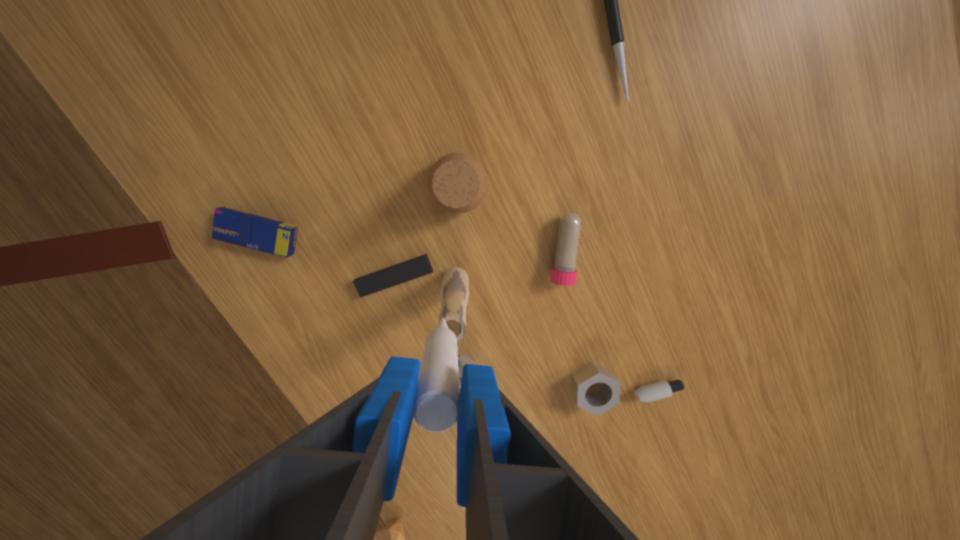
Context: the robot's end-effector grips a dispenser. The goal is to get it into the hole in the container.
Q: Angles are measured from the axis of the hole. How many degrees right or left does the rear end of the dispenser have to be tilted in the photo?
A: 2° left.

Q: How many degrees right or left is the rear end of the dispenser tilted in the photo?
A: 2° right.

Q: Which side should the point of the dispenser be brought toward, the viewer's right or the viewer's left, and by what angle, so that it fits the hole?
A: The viewer's right, 2°

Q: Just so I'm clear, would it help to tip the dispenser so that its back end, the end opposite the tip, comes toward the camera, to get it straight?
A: No

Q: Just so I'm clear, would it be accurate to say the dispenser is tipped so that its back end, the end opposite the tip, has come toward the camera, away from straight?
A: Yes

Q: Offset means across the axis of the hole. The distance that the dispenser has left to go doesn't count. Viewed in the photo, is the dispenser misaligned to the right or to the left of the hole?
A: Left

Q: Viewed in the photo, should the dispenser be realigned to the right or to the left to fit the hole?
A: Right

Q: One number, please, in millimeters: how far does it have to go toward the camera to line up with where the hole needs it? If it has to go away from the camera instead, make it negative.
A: -5.8 mm
